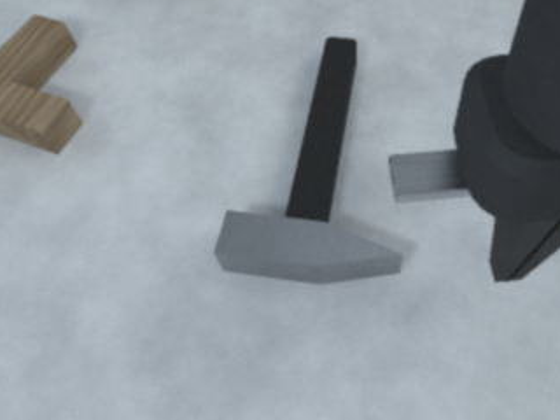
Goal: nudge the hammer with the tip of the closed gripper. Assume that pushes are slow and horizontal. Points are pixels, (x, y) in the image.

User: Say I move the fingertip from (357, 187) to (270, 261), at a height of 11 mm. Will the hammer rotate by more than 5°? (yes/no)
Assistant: yes
